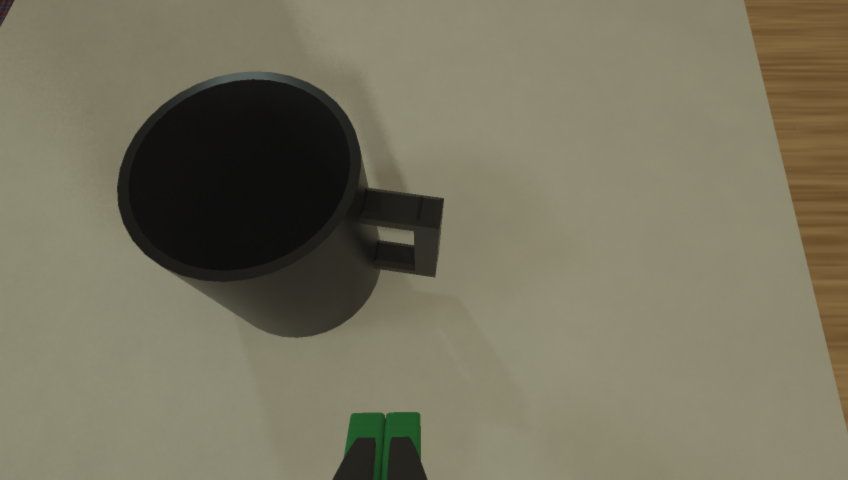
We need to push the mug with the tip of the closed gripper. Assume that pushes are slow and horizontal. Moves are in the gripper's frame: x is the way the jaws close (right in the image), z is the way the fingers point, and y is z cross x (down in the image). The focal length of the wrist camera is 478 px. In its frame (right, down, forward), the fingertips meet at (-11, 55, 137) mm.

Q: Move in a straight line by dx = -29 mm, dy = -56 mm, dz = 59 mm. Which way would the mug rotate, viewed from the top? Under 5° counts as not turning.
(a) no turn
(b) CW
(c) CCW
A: c
